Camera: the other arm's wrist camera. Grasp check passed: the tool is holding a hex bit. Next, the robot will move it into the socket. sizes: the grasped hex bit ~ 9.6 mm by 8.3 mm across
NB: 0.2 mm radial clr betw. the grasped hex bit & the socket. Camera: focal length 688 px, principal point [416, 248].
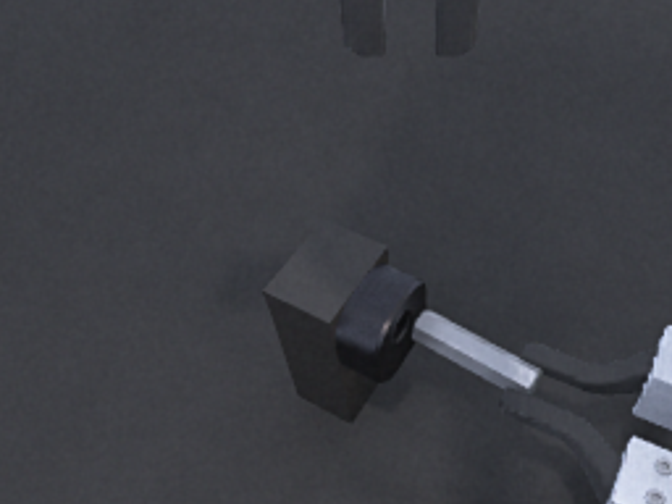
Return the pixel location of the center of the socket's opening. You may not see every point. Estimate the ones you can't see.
[402, 325]
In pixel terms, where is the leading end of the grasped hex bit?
[419, 323]
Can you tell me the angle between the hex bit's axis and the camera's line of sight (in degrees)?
72°
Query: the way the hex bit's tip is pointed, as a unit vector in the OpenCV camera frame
[-0.84, -0.42, 0.35]
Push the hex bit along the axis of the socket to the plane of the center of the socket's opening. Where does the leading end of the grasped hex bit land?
[415, 321]
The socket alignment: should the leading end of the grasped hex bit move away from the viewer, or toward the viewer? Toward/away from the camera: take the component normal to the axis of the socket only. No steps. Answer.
toward
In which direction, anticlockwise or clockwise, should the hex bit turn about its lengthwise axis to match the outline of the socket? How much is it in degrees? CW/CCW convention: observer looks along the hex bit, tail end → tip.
Hard to tell from this view: probably between 32° clockwise and 5° anticlockwise. A closer look or another angle would help.
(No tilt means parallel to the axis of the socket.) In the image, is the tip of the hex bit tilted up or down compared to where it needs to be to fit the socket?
up
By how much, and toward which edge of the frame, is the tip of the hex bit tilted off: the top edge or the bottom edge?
4° toward the top edge
